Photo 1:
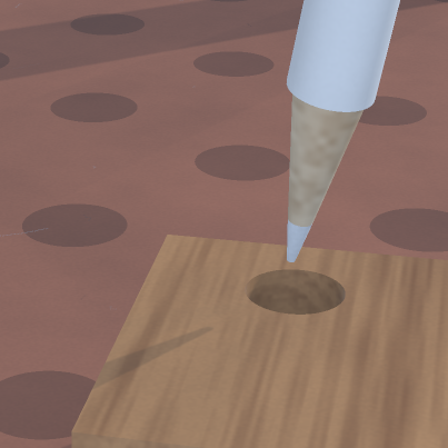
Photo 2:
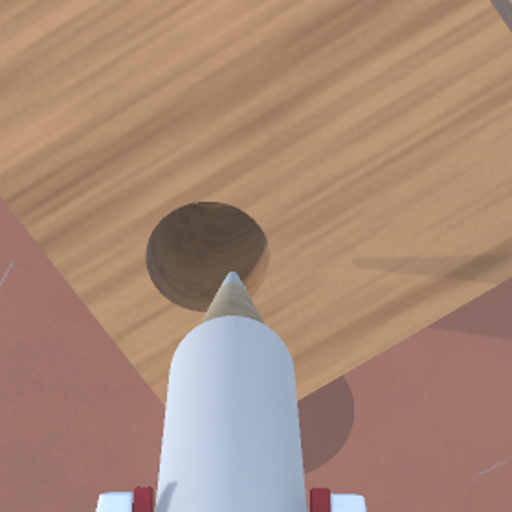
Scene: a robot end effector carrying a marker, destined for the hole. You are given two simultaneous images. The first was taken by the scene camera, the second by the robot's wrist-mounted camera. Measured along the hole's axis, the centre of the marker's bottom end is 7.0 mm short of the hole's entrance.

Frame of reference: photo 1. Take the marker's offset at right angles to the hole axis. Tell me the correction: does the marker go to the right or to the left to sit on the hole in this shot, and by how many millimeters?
To the right, 0.9 millimeters
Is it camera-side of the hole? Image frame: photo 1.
Yes.
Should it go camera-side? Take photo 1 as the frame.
No.
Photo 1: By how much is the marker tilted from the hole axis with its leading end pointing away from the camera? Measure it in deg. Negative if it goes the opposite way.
8
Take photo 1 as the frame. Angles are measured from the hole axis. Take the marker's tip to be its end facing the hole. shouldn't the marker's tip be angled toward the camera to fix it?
yes
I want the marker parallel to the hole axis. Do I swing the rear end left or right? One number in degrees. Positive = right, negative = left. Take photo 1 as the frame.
-9
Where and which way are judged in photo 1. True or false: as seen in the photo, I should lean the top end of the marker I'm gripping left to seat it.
True
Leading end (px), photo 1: (290, 260)
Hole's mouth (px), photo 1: (295, 291)
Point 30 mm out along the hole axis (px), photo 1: (303, 112)
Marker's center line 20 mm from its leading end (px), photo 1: (316, 148)
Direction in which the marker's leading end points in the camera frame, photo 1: [-0.14, 0.84, 0.53]
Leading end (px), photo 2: (232, 276)
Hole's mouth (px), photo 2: (207, 257)
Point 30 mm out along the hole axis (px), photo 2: (201, 403)
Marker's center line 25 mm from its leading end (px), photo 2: (232, 358)
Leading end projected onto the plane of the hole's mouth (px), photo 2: (233, 246)
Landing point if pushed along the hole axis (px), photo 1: (289, 300)
